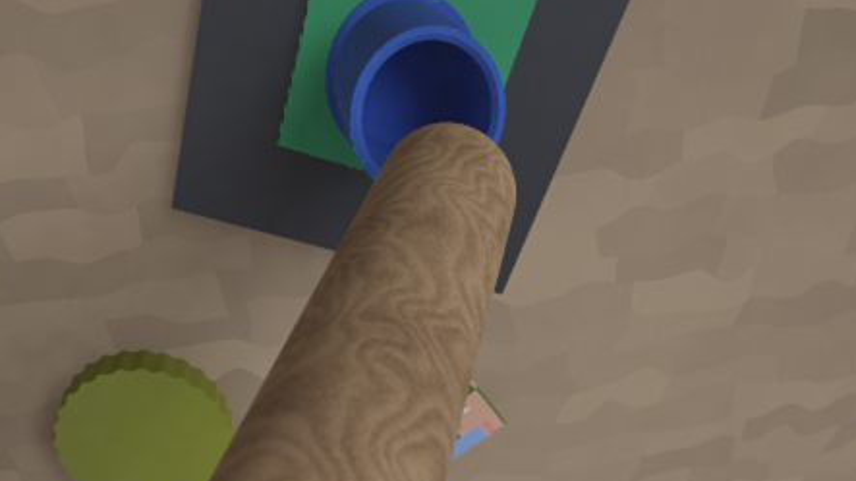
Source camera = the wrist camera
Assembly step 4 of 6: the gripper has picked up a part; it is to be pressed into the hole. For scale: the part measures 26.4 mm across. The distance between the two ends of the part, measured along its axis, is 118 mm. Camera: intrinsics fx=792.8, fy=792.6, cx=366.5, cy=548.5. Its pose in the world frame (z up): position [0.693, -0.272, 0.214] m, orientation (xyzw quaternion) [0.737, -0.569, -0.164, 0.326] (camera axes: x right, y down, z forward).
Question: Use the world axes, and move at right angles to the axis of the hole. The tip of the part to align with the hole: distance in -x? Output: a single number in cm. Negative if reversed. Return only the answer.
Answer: -0.82
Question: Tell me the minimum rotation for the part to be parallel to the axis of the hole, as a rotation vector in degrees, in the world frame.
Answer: [18, 11, 0]
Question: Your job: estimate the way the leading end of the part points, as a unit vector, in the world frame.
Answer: [0.19, -0.31, -0.93]
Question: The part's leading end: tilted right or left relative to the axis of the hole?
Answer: right
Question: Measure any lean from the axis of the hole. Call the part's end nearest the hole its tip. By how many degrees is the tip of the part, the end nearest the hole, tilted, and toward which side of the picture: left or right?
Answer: 20.8° to the right
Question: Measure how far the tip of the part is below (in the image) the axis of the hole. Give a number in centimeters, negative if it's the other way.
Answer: 0.87
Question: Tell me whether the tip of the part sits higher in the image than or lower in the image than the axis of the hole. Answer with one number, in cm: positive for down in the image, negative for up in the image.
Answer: 0.87
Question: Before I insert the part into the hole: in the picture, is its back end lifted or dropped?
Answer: Dropped
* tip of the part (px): [446, 196]
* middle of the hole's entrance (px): [428, 118]
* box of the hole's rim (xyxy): [362, 41, 493, 187]
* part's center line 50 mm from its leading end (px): [391, 336]
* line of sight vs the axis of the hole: 17.8°
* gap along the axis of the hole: 1.99 cm
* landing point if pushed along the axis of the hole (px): [427, 164]
